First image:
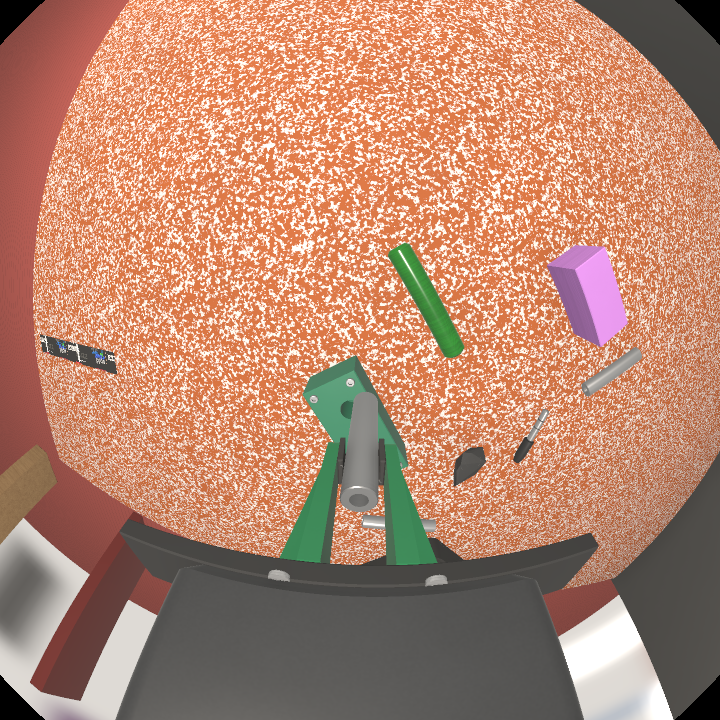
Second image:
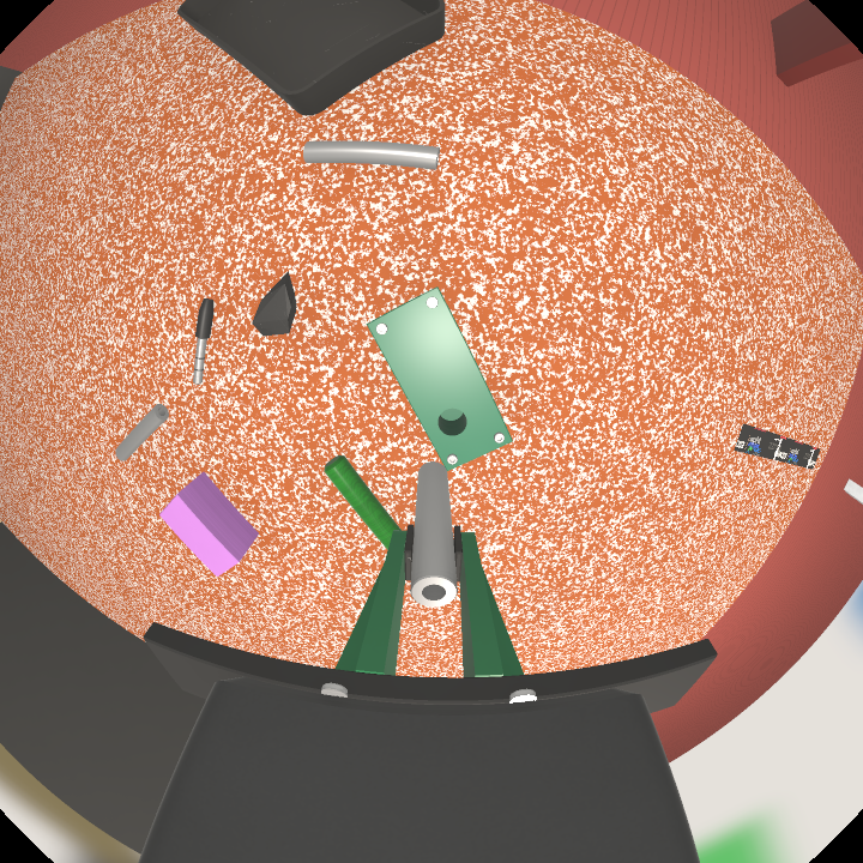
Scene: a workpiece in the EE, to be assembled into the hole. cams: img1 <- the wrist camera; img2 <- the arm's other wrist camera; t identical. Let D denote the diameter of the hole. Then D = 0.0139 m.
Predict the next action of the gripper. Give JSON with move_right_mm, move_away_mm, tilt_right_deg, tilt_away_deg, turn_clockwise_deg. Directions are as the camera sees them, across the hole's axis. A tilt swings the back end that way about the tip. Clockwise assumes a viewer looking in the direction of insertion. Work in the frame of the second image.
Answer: {"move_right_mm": 9.4, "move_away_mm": -16.7, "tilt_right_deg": -1, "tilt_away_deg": 0, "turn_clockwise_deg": 0}
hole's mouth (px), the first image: [351, 409]
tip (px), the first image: [365, 402]
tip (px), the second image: [432, 474]
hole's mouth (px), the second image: [452, 422]
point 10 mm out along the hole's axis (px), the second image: [453, 429]
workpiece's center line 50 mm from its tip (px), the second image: [433, 547]
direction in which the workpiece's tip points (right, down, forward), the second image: [0.00, -0.35, 0.94]
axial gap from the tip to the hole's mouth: 21.7 mm
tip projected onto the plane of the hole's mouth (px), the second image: [433, 454]
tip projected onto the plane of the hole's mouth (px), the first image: [365, 385]
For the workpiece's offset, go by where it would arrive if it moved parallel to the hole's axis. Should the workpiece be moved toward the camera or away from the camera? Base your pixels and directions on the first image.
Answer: away from the camera
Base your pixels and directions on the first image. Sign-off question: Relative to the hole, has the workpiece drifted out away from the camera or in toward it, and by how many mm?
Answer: In toward the camera, 17.4 mm
